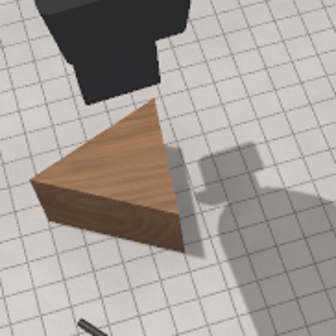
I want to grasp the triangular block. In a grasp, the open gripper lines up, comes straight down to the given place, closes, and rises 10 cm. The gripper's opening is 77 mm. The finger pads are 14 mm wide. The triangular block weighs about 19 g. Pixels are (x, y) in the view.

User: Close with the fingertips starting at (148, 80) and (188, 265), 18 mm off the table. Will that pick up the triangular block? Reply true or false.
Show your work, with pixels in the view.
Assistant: Way in: clear.
The fingers overlap it by 11 mm from their tips.
Width at the pads: 46 mm
Once gripped, the pads press on it head-on.
Weight: about 19 g
Center of mass: (126, 184), 14 mm horizontally from the middle of where it's gripped
The pads can hold that.
Answer: true
